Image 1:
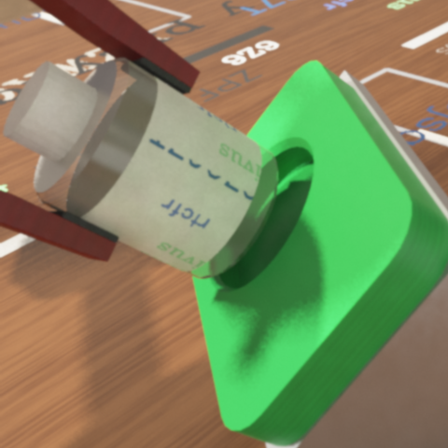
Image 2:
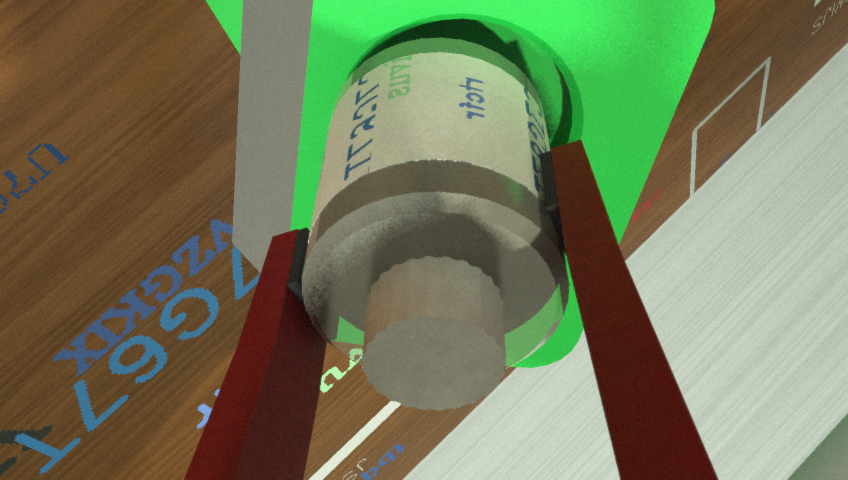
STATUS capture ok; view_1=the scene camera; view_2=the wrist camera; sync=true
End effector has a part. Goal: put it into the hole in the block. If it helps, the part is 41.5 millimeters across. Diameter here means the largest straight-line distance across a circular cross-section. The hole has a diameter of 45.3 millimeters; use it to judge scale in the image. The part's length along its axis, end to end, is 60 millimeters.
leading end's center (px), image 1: (236, 215)
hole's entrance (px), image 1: (258, 212)
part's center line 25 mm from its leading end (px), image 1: (157, 172)
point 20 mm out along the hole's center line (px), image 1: (197, 178)
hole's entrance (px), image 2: (459, 128)
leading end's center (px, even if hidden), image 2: (437, 128)
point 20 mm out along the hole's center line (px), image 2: (459, 187)
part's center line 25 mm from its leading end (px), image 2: (436, 210)
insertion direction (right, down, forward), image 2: [0.03, -0.64, 0.77]
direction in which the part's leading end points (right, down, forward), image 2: [0.02, -0.66, 0.75]
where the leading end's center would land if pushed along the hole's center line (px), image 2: (438, 117)
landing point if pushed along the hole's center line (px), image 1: (248, 222)
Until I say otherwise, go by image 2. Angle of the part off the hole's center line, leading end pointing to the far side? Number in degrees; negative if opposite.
-1
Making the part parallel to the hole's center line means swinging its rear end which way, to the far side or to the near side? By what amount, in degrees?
1° to the near side
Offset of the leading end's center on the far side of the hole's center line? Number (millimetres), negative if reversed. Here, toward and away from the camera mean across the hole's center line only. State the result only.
-2.4
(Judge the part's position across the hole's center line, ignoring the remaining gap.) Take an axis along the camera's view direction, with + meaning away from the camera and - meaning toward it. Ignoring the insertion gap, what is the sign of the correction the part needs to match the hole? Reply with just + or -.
+
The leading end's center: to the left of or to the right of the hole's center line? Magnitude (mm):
4.2 mm left
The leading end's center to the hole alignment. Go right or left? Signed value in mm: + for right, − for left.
4.2
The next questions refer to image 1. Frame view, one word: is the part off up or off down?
down
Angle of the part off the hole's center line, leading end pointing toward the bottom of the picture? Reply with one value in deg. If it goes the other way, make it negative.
0
